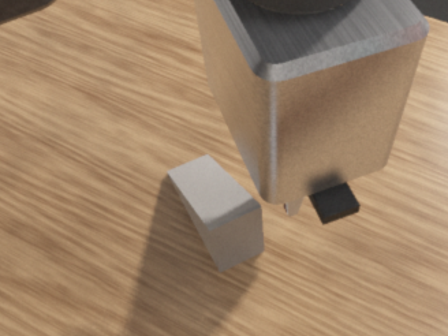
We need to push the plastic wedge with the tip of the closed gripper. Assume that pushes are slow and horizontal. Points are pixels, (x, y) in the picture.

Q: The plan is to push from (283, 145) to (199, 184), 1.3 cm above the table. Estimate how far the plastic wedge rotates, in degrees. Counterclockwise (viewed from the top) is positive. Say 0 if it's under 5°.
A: 27
